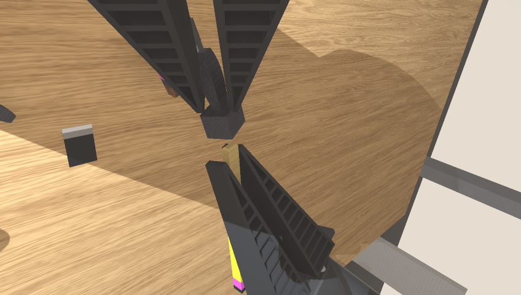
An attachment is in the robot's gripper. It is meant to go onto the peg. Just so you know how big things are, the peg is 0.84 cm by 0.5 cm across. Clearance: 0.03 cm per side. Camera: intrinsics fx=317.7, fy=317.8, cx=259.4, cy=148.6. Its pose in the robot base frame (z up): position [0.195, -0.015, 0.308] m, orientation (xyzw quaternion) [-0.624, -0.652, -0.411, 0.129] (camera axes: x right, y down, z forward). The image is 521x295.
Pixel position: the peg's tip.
(229,145)
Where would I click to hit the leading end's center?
(226,129)
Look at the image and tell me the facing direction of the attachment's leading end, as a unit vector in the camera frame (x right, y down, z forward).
[0.19, 0.80, 0.57]
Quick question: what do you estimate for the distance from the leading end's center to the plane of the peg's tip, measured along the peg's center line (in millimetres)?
10.0 mm
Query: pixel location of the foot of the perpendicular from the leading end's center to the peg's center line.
(228,130)
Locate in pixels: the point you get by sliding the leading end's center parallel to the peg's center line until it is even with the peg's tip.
(228,144)
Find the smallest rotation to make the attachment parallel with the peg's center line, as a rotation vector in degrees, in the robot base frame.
[-2, 5, -8]
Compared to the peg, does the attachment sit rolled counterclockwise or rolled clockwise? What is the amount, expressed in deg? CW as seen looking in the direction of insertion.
counterclockwise, 17 deg
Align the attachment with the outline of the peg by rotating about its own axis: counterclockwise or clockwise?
clockwise
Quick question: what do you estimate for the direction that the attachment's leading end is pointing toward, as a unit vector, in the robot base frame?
[0.90, 0.44, 0.07]
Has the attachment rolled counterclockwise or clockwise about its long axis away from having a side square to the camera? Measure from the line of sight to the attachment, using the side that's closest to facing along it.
clockwise
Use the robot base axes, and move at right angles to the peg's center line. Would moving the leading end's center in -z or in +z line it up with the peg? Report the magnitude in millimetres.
+z, 1.4 mm
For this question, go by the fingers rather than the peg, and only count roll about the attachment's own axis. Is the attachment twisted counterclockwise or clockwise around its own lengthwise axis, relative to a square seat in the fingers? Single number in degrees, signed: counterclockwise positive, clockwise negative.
-22
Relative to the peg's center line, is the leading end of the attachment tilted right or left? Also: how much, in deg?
right, 9 deg
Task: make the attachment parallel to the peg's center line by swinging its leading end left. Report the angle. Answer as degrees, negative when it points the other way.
9
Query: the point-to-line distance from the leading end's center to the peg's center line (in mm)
1.4 mm
